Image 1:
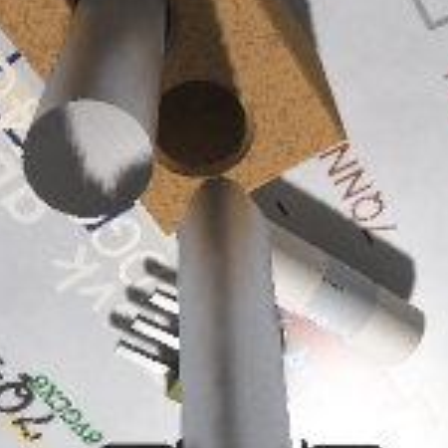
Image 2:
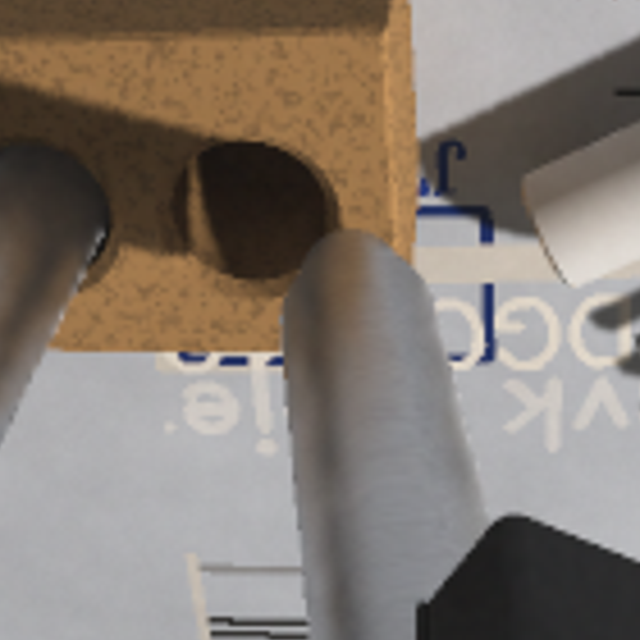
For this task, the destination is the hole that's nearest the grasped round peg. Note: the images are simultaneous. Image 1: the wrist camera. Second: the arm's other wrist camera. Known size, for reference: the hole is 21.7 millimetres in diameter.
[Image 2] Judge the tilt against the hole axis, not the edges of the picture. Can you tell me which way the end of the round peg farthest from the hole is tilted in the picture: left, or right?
Right

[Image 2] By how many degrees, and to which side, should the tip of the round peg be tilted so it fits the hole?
10° to the right

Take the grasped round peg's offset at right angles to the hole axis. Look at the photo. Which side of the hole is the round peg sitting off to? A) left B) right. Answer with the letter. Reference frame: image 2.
B

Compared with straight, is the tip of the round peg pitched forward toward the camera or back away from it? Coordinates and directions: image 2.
The tip is pitched forward toward the camera.

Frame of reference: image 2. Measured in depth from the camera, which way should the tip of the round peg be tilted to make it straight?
Away from the camera

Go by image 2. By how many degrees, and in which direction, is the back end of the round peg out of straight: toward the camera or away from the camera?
2°, away from the camera
